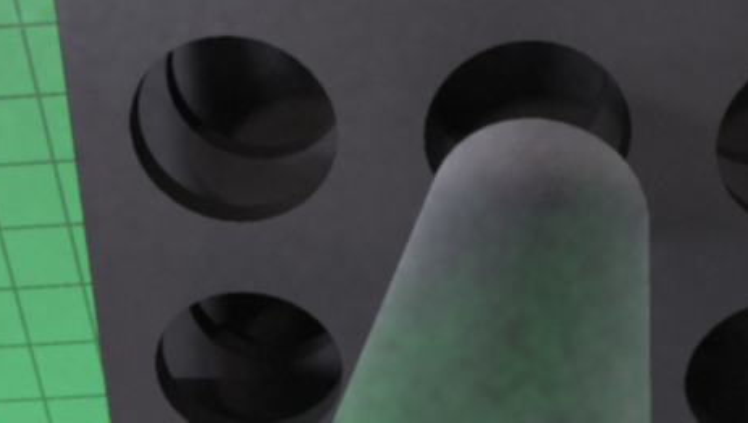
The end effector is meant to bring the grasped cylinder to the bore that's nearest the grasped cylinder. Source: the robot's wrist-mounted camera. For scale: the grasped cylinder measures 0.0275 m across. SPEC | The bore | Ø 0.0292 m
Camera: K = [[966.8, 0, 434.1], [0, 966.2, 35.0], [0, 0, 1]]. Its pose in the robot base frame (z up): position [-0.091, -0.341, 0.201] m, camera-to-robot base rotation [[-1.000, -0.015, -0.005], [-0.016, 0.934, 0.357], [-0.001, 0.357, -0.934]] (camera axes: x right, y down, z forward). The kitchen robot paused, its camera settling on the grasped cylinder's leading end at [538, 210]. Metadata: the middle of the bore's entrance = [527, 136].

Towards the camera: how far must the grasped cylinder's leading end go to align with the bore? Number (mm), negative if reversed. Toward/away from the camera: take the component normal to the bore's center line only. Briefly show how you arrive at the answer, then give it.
Leading end at [538, 210], bore at [527, 136]
Gap along the axis ≈ 14.2 mm
Pushed straight in, it lands at [528, 157]
Its miss has a component of 20.9 px away from the camera
Scale that way ≈ 6.32 px/mm
Offset = 20.9 / 6.32 = 3.3 mm
So: +3.3
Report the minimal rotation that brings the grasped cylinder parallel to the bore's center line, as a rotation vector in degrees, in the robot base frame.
[0, -11, 0]
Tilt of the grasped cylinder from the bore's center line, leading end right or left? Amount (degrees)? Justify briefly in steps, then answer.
Leading end at [538, 210]
30 mm back along its center line: [508, 363]
If it were straight, that would be at [568, 370]
The difference has a component of 58.2 px left
At about 10.11 px/mm, that's 58.2 / 10.11 = 5.8 mm
Its back end leans asin(5.8 / 30) = 11° that way, so its leading end points right
So: 11° right
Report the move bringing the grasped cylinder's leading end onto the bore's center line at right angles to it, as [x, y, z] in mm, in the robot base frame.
[0.3, -3.3, 0.0]
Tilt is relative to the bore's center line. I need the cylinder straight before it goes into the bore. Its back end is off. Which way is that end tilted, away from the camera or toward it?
Toward the camera.
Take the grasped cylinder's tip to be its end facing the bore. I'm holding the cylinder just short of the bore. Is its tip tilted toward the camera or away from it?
Away from the camera.
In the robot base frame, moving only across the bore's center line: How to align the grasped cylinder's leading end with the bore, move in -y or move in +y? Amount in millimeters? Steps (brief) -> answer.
Move right ≈ 0.4 mm, along [-0.98, -0.22, 0.00]
Move away from the camera ≈ -3.3 mm, along [-0.22, 0.98, 0.00]
y: 0.4 × -0.22 + -3.3 × 0.98 = -3.3 mm
So: 3.3 mm -y
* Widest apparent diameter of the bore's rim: 208 px
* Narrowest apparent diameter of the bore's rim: 184 px
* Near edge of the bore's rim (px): [509, 42]
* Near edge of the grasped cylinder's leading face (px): [523, 126]
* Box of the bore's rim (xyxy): [424, 40, 631, 225]
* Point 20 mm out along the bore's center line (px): [542, 212]
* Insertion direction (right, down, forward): [0.00, -0.36, 0.93]
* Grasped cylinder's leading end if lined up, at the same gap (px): [537, 187]
